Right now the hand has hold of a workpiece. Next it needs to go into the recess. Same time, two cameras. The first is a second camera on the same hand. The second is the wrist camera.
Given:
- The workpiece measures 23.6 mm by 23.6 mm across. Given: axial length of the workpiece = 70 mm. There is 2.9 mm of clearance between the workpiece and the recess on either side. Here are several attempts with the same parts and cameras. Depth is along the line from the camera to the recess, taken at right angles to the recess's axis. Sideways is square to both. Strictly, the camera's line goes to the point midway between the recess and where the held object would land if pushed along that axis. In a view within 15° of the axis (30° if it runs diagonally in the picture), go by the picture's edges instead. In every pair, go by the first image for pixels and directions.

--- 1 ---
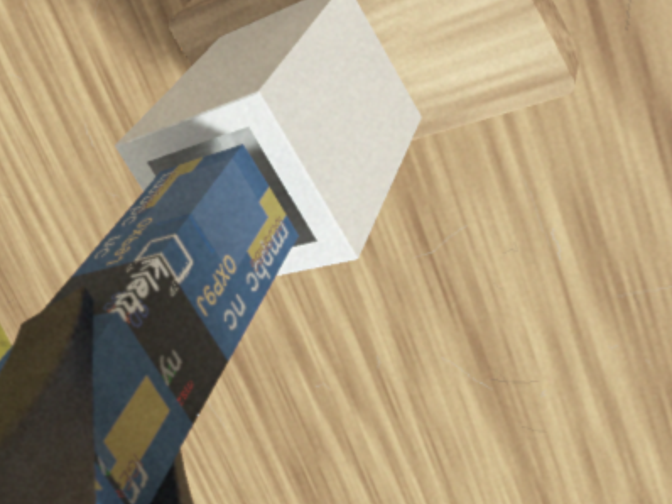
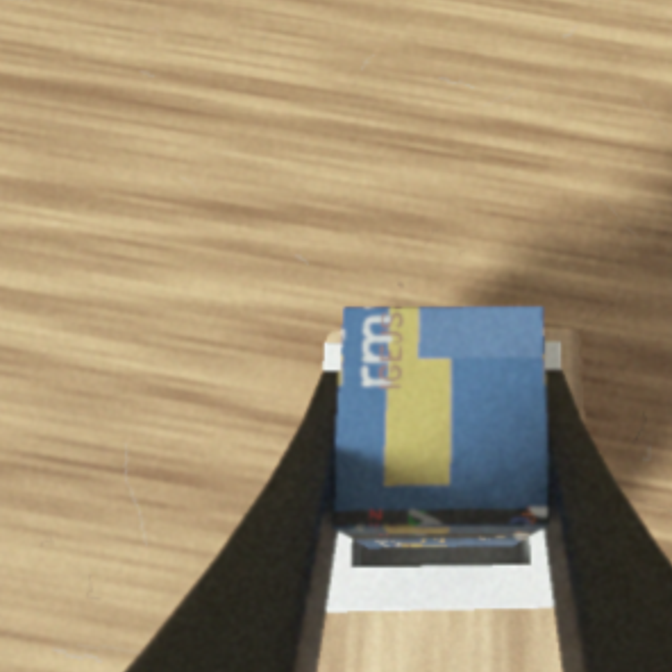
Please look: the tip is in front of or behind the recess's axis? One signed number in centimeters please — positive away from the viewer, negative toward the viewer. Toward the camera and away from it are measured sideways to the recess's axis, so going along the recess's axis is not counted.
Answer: 0.00

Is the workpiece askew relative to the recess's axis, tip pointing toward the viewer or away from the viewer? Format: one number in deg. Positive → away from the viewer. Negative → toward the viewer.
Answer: 0

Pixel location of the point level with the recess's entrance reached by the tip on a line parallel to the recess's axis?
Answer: (229,200)

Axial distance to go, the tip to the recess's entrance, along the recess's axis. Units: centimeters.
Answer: 0.07 cm

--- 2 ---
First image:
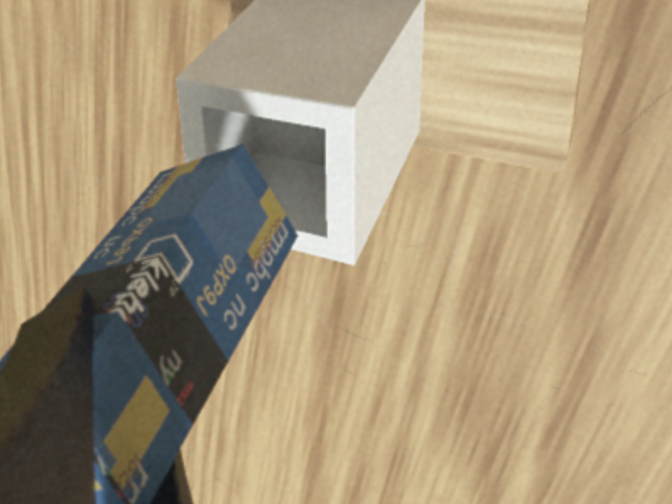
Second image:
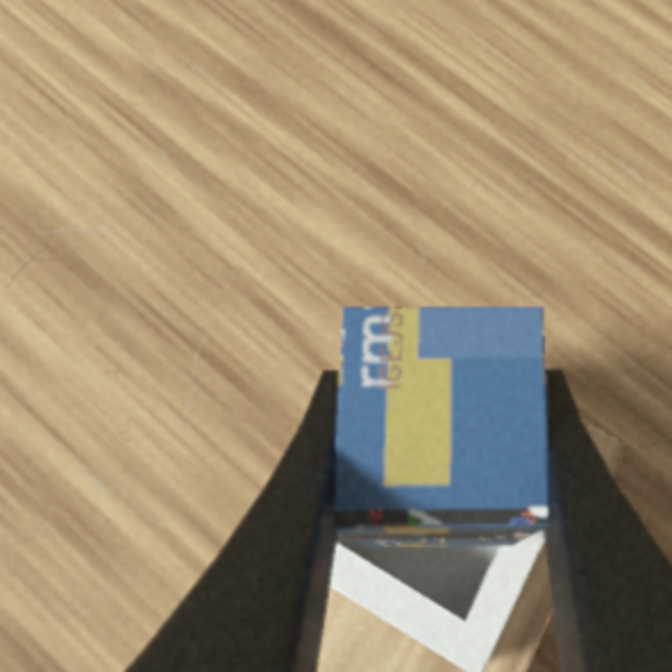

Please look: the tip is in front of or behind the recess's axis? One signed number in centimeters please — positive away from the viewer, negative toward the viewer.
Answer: +0.16

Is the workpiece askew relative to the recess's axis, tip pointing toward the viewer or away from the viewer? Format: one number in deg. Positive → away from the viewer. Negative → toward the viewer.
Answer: +1

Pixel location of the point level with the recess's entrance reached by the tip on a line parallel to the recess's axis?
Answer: (251,169)

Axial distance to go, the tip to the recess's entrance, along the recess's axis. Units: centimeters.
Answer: 1.33 cm
